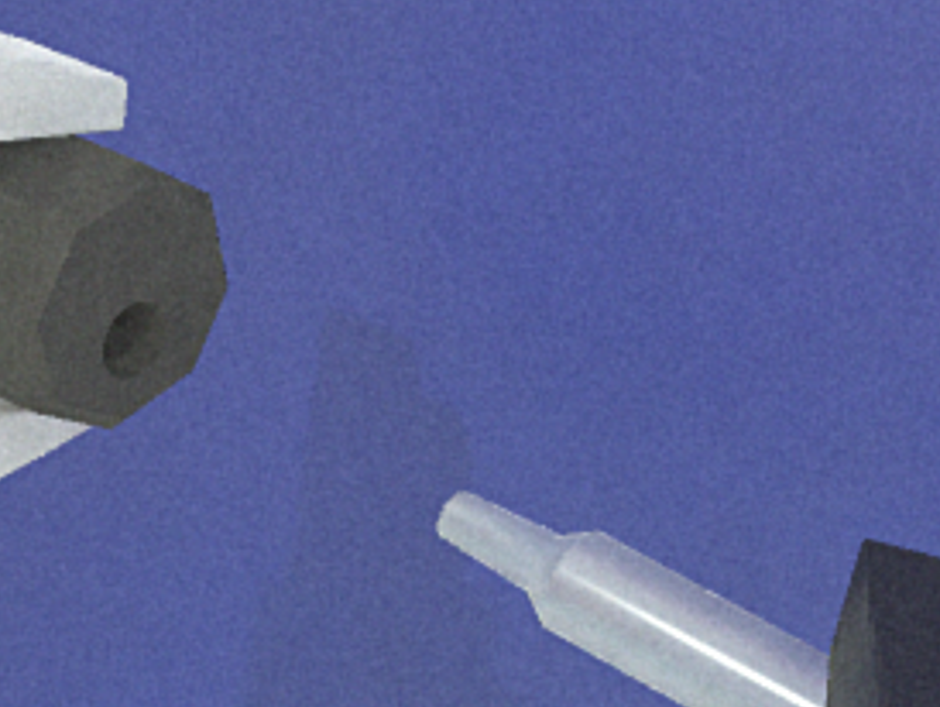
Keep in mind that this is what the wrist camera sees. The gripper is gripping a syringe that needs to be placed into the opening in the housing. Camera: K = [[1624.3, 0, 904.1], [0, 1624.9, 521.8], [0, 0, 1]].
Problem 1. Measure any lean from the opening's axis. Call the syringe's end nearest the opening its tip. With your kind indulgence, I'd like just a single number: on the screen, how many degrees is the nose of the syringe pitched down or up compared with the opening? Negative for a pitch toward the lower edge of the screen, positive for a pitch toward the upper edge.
+4°
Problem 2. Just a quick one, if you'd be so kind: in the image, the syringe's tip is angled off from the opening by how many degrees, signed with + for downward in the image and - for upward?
-4°
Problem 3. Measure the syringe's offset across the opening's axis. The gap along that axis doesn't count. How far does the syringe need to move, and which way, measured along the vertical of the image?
3 mm toward the top
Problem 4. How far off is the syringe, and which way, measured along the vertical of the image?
3 mm toward the bottom
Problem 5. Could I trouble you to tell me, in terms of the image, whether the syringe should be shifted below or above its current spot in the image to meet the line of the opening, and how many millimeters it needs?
Above, 3 mm
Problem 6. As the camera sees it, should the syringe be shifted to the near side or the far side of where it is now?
the near side
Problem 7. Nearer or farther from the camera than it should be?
farther
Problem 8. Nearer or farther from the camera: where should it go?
nearer
